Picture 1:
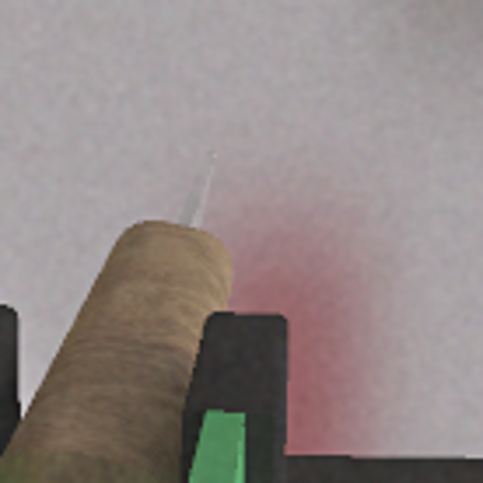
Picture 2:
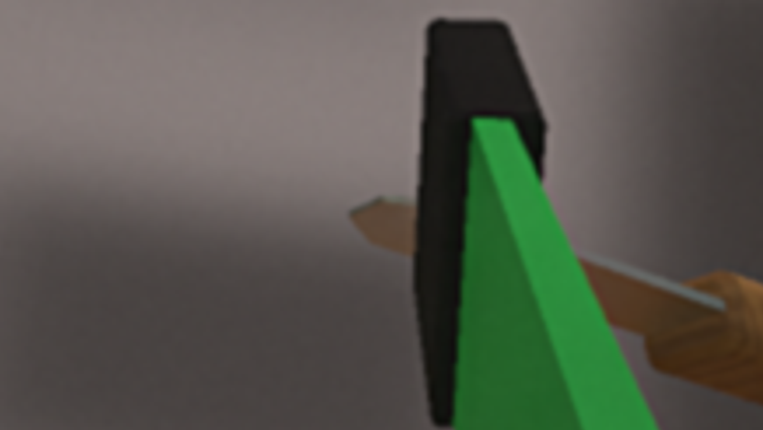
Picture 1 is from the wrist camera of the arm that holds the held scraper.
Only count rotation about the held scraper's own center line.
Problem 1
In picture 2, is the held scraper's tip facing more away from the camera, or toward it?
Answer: Toward
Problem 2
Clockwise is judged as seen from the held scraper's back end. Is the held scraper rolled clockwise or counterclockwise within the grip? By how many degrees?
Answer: Clockwise, 11.3 degrees
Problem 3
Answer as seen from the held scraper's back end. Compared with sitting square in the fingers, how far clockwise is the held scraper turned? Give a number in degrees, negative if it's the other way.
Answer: 11.3
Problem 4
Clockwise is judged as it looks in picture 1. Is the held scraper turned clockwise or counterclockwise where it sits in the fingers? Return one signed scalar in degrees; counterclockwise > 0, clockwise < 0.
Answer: -11.3
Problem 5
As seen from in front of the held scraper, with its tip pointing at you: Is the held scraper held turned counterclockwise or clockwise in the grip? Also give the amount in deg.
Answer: Counterclockwise, 11.3 degrees
